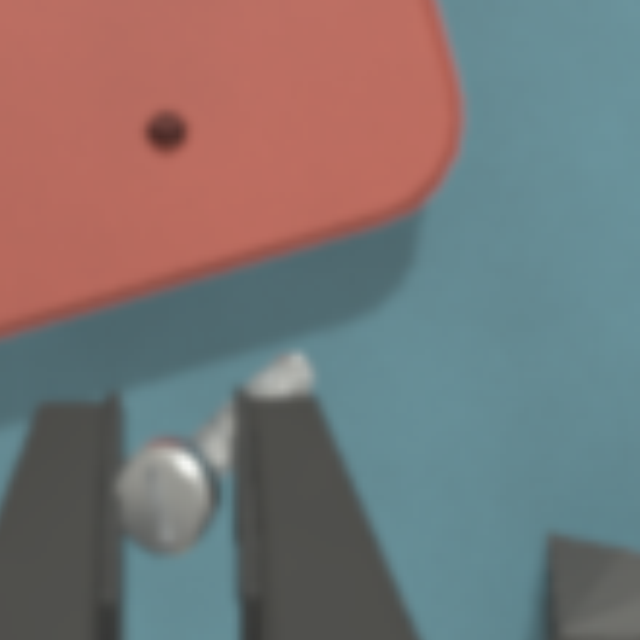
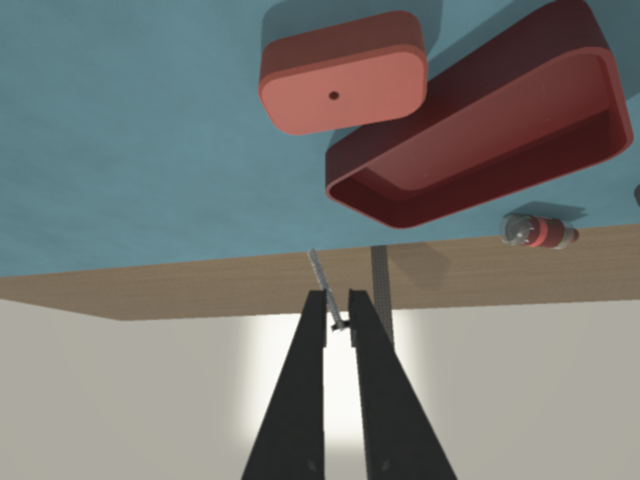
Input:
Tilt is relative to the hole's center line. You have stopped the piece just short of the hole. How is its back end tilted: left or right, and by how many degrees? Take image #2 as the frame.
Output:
Right, 20.2°
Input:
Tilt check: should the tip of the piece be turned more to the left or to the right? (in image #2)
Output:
right
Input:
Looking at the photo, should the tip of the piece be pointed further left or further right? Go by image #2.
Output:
It should be pointed further right.
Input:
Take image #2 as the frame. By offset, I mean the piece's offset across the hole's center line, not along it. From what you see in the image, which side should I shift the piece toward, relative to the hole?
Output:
The right
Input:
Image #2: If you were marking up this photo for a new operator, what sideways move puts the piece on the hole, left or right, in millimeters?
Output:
Right, 8.5 mm
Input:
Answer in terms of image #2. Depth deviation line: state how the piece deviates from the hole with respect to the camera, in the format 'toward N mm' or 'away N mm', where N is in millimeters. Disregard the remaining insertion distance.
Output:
toward 6.4 mm
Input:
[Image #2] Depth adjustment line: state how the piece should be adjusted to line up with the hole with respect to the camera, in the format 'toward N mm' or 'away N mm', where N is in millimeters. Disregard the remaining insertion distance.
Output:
away 6.4 mm
